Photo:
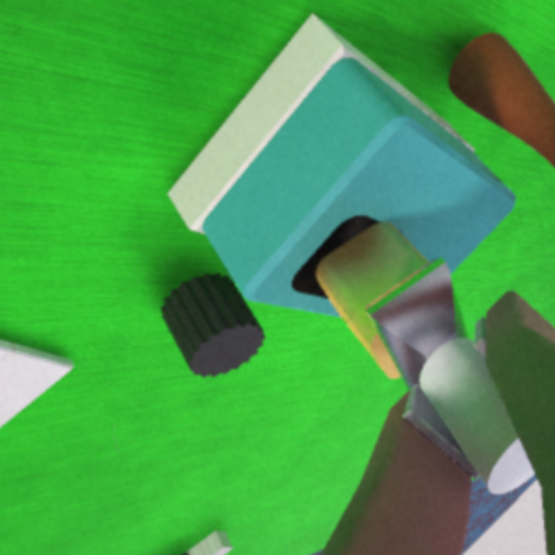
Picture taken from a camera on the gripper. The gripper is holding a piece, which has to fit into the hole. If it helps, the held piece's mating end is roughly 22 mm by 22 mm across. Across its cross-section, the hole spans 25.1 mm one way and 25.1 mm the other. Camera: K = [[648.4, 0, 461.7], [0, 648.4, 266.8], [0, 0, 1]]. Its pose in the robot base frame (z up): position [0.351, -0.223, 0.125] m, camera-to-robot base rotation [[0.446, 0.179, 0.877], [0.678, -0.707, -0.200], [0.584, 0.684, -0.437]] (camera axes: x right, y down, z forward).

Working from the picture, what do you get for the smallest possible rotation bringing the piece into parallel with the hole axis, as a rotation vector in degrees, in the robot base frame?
[5, 5, 0]

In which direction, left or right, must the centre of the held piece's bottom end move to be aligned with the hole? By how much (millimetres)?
2 mm left

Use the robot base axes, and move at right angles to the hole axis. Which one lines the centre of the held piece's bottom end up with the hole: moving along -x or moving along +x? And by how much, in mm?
3 mm -x

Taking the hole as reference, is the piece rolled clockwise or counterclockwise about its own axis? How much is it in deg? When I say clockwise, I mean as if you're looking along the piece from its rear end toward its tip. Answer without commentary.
27.8° clockwise

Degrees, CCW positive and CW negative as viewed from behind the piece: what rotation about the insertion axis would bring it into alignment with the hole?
27.8°

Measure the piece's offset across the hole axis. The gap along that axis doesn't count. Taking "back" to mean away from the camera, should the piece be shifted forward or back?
forward

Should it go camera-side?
Yes.

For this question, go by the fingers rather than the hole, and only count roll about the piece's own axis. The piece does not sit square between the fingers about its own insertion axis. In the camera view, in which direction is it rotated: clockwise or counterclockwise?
Clockwise

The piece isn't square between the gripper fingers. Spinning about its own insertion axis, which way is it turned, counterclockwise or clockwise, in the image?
clockwise

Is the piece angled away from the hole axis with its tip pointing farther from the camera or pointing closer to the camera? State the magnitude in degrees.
6.9° farther

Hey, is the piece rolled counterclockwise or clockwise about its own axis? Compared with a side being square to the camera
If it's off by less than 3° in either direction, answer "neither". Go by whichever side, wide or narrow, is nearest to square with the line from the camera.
clockwise

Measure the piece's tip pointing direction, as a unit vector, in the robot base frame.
[0.09, -0.09, -0.99]

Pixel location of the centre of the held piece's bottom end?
(362, 266)

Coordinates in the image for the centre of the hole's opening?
(349, 260)

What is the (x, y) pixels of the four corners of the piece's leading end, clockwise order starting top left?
(311, 265), (386, 215), (406, 266), (339, 312)

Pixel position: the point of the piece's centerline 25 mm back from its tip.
(419, 332)

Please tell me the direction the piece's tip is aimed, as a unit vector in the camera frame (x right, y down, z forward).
[-0.60, -0.60, 0.53]

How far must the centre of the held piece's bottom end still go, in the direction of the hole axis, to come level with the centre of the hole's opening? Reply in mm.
2 mm

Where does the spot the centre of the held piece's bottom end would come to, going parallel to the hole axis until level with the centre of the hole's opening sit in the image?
(358, 261)
